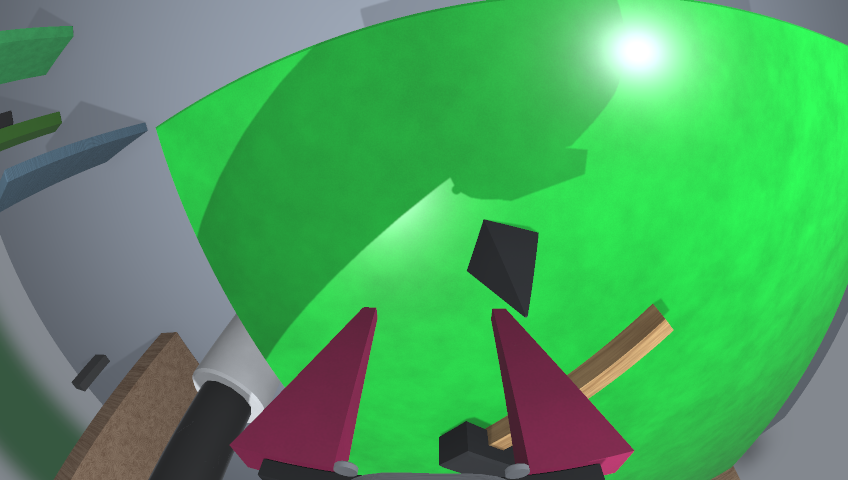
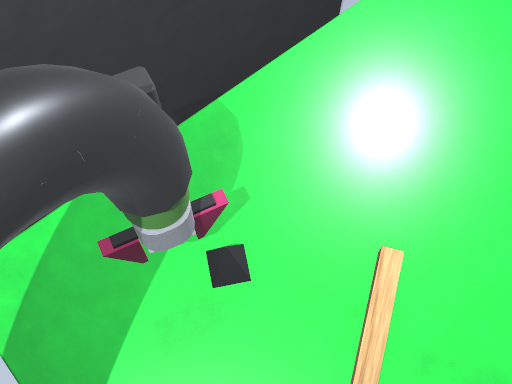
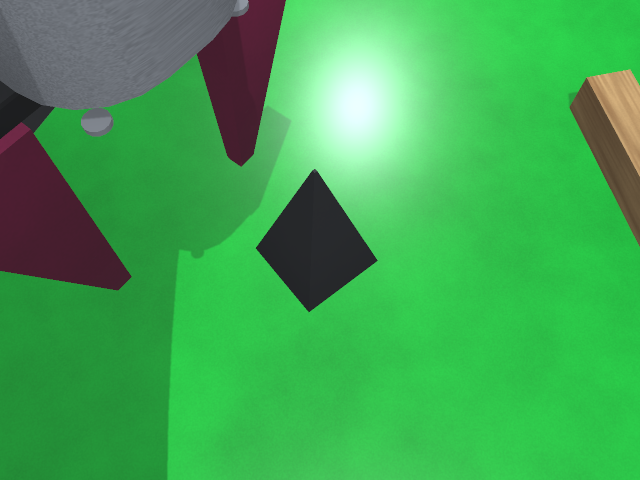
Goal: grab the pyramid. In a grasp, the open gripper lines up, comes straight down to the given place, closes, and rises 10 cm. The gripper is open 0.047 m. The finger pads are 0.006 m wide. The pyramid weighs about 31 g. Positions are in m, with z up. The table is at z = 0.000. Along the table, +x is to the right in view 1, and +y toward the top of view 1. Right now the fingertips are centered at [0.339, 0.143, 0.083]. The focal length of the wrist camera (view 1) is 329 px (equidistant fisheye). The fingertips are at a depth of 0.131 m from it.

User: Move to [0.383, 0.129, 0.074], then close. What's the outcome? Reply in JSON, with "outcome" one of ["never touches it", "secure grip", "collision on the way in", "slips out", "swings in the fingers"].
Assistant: {"outcome": "never touches it"}

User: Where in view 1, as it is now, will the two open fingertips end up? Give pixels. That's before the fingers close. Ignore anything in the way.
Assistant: [476, 326] and [572, 322]

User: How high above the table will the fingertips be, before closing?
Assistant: 0.074 m

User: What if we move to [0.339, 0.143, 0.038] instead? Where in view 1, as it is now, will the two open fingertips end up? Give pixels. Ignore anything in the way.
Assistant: [390, 259] and [479, 260]

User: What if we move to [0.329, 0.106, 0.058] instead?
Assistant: [370, 336] and [457, 338]
